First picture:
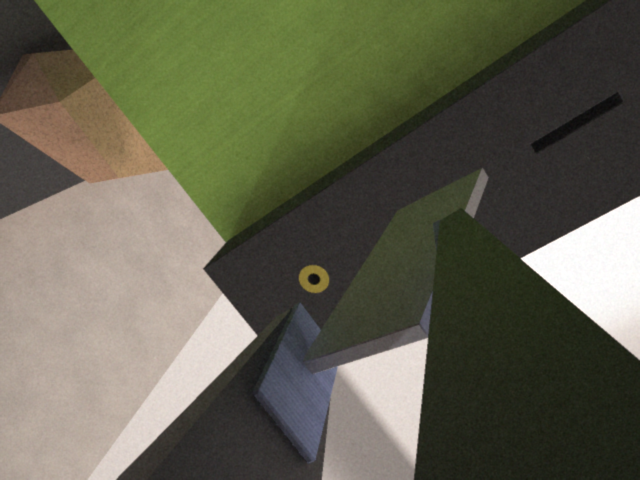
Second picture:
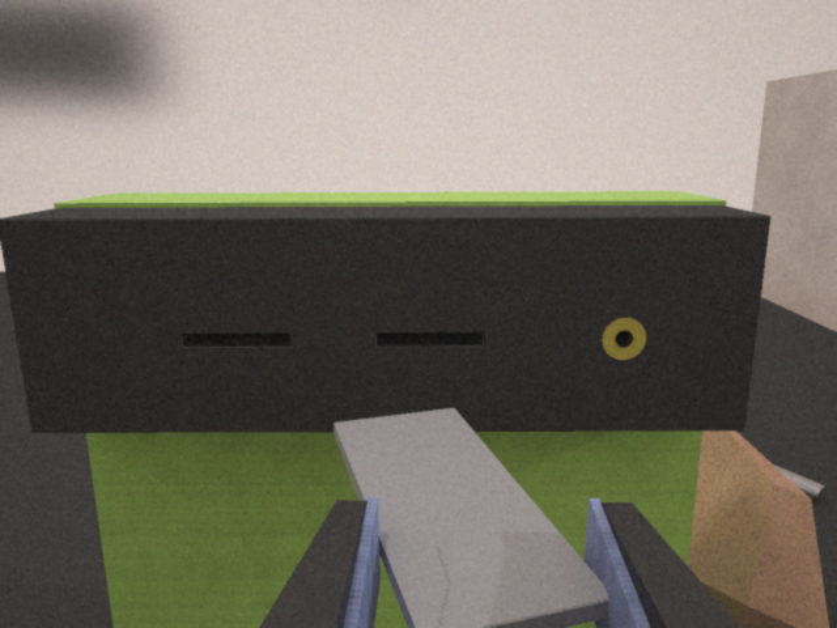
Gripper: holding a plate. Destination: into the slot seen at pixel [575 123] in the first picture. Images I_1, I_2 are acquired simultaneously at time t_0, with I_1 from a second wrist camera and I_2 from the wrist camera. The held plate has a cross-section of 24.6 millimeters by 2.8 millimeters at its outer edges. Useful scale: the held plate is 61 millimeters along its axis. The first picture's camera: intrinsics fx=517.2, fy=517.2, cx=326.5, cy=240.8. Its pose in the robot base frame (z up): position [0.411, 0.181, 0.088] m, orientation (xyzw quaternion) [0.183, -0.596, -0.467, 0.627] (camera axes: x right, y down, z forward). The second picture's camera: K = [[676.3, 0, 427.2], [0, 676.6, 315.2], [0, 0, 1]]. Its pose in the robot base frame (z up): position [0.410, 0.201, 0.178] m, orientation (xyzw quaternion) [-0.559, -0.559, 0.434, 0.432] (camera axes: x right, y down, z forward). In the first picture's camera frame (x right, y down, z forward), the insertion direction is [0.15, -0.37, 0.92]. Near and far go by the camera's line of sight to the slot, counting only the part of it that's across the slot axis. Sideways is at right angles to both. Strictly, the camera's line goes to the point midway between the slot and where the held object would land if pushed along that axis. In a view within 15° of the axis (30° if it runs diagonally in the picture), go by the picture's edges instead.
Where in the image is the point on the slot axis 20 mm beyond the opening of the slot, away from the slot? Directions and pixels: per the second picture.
(209,368)
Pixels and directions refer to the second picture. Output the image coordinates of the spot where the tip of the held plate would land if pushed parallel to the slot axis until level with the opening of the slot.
(400,378)
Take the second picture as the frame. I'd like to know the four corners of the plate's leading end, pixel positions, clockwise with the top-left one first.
(333,422), (453,407), (453,420), (334,435)
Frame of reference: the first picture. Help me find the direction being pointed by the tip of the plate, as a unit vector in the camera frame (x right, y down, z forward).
[0.39, -0.48, 0.79]
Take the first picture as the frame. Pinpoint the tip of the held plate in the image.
(440,194)
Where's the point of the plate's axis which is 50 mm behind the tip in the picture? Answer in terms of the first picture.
(379,312)
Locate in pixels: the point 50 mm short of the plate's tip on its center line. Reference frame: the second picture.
(488,574)
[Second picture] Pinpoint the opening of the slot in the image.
(236,340)
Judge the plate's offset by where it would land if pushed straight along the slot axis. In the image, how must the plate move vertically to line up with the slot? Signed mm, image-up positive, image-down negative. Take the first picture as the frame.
+14.4 mm
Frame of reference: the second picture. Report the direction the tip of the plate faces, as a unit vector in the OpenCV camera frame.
[-0.29, -0.26, 0.92]
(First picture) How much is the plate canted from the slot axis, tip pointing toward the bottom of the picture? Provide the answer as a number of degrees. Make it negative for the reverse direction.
-9
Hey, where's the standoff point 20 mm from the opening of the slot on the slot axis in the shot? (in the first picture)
(600,136)
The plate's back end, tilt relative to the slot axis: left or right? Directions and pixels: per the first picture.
left
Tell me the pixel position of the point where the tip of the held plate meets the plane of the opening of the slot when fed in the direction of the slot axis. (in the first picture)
(436,170)
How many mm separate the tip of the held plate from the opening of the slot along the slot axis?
24.9 mm
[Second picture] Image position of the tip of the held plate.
(395,421)
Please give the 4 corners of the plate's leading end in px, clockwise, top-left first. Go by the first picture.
(398,209), (482,167), (488,177), (403,218)
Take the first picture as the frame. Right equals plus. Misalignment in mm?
-36.4 mm
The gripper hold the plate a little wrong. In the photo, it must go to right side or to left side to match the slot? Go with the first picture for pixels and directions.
Right side
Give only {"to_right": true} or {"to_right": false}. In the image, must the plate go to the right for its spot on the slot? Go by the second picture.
{"to_right": false}
